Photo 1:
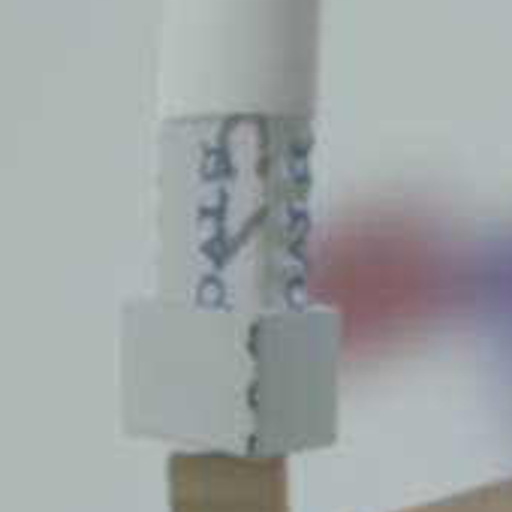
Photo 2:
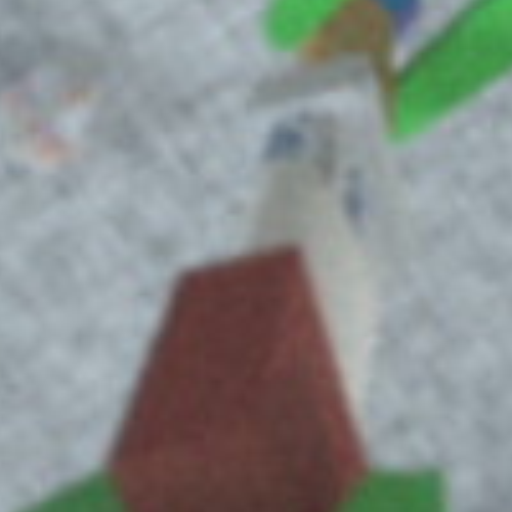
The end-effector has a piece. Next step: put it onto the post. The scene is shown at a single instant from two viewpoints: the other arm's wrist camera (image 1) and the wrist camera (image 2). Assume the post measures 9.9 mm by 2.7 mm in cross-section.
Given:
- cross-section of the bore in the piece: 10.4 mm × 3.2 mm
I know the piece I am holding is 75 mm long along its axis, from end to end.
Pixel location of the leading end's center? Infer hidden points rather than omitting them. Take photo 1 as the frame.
[226, 438]
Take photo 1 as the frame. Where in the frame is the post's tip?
[227, 454]
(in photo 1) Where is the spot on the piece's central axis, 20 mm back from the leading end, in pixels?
[230, 197]
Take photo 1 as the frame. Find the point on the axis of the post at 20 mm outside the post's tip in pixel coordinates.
[219, 213]
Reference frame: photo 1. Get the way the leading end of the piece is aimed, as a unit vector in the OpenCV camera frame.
[-0.04, 0.99, 0.11]
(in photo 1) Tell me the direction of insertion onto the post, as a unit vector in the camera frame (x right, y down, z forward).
[0.01, 0.99, 0.11]
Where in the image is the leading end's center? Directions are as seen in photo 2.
[336, 162]
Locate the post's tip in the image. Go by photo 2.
[337, 155]
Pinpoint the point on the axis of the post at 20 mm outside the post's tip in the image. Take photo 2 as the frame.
[329, 243]
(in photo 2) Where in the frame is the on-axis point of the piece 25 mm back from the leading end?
[313, 265]
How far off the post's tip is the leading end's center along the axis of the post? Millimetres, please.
1.3 mm
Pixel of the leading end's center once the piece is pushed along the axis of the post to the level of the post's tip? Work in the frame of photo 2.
[336, 157]
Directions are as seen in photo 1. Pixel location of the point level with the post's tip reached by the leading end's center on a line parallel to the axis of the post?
[226, 453]
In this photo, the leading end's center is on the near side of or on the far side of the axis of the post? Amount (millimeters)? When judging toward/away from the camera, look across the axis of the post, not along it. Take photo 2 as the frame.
0.1 mm to the far side
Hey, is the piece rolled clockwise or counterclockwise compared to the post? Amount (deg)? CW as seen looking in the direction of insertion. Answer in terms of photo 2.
33 degrees clockwise
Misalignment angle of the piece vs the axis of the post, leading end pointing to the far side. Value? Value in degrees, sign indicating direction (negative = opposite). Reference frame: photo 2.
2
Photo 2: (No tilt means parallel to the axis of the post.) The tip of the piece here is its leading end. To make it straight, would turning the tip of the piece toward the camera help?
Yes
